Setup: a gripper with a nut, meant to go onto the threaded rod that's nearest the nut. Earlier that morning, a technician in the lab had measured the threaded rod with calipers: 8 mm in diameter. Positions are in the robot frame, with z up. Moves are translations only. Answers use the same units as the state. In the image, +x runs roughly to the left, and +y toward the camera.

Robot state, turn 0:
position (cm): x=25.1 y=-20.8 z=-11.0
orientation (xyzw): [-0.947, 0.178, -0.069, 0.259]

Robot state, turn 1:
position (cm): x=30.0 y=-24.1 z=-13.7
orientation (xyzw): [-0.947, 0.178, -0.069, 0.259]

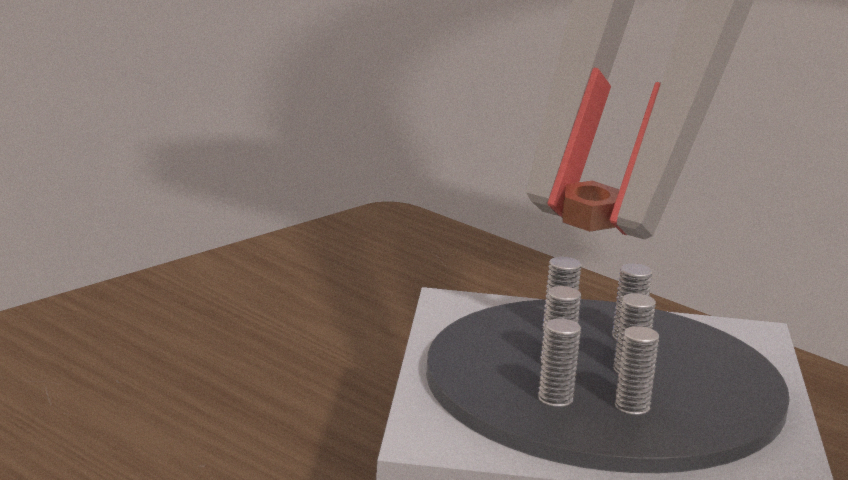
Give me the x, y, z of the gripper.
x=30.0 y=-24.1 z=-13.7
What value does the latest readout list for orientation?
[-0.947, 0.178, -0.069, 0.259]
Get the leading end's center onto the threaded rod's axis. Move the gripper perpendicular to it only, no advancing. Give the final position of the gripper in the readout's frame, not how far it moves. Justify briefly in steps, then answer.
Now at x=30.0 y=-24.1 z=-13.7
Move by x=0.5 y=0.1 z=0.0
x: 30.0 + 0.5 = 30.5
y: -24.1 + 0.1 = -24.0
z: -13.7 + 0.0 = -13.7
Answer: x=30.5 y=-24.0 z=-13.7
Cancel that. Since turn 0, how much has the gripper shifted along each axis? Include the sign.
x=4.9 y=-3.3 z=-2.7
